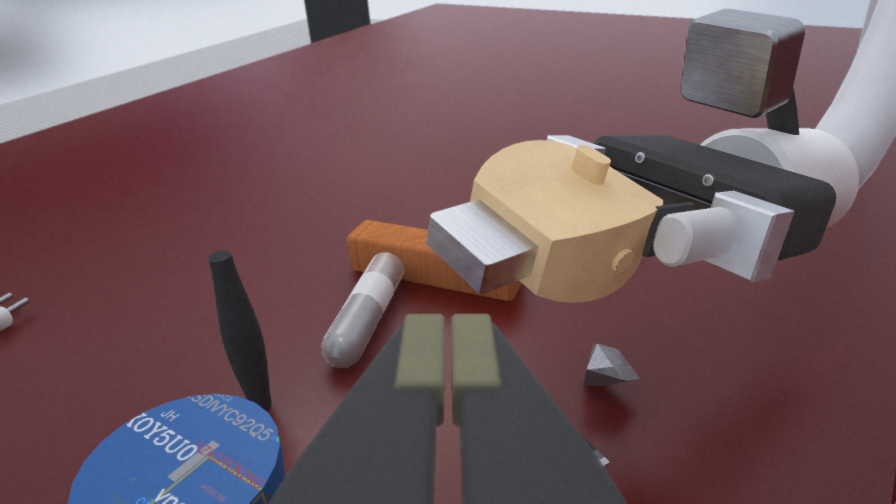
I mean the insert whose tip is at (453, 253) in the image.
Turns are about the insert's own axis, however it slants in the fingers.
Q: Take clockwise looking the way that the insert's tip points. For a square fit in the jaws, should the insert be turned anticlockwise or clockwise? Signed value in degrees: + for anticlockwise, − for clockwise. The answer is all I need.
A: -12

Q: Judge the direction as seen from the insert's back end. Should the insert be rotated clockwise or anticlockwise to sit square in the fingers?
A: Clockwise

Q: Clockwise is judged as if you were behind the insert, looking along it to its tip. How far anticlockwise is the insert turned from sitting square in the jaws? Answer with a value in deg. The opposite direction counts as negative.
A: 12
